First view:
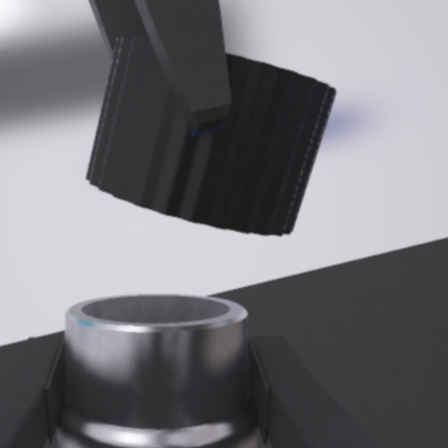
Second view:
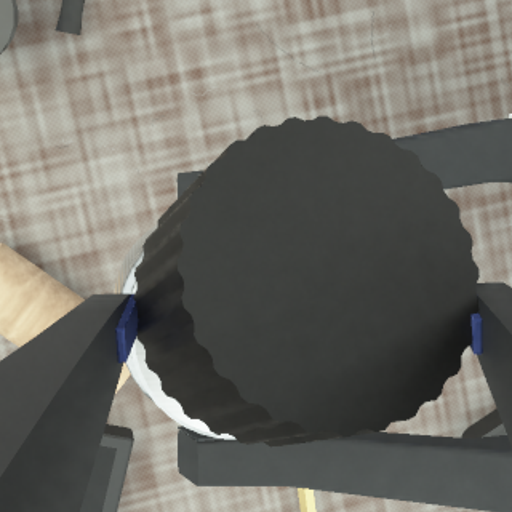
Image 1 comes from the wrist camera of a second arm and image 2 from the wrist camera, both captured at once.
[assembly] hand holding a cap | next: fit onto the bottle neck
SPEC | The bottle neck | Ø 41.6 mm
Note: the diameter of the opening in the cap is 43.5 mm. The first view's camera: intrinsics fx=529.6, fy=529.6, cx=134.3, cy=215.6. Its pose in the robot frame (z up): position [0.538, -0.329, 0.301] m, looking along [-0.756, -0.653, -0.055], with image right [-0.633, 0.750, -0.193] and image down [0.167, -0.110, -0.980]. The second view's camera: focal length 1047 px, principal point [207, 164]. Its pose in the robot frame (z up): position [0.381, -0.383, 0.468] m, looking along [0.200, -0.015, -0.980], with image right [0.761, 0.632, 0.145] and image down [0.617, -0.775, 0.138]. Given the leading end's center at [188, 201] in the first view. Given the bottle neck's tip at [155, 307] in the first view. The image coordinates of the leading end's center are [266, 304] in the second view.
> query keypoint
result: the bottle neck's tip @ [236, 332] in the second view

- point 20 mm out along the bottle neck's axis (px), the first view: [154, 220]
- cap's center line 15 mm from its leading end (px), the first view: [205, 136]
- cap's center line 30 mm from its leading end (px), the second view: [334, 269]
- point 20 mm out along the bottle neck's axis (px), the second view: [251, 345]
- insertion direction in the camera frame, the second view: [-0.10, 0.04, 0.99]
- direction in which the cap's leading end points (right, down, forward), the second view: [-0.28, 0.29, 0.91]
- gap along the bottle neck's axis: 24.5 mm
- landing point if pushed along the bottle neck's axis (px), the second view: [247, 293]
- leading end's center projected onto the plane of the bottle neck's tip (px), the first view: [189, 309]
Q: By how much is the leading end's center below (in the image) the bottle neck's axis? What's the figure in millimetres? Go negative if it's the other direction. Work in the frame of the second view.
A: -7.6
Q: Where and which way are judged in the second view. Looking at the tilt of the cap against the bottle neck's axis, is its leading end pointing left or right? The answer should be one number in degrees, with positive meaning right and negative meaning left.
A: -11
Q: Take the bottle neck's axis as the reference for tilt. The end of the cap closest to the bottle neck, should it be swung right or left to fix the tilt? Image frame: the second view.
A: It should be swung right.
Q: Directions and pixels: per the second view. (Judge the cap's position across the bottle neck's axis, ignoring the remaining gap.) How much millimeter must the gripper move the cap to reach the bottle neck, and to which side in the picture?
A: 2.1 mm to the left
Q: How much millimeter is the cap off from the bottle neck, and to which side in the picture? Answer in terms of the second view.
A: 2.1 mm to the right
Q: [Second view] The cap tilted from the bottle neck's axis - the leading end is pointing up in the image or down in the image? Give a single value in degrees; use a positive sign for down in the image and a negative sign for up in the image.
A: 15
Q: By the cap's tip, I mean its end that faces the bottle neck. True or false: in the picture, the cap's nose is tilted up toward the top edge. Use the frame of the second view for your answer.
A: False
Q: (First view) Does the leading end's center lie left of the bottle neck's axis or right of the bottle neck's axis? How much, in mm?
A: right, 7.7 mm
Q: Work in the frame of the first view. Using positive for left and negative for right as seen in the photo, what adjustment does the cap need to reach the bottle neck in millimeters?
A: +7.7 mm
